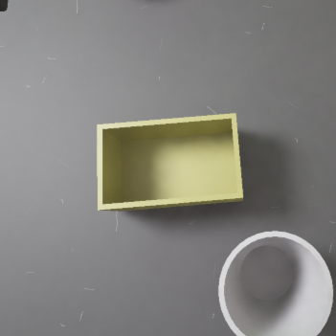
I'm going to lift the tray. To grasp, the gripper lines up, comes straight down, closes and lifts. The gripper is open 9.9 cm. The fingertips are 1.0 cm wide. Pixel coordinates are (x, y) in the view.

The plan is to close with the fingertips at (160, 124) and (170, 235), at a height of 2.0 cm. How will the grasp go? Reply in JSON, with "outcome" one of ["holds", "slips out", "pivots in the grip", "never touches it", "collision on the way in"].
{"outcome": "holds"}
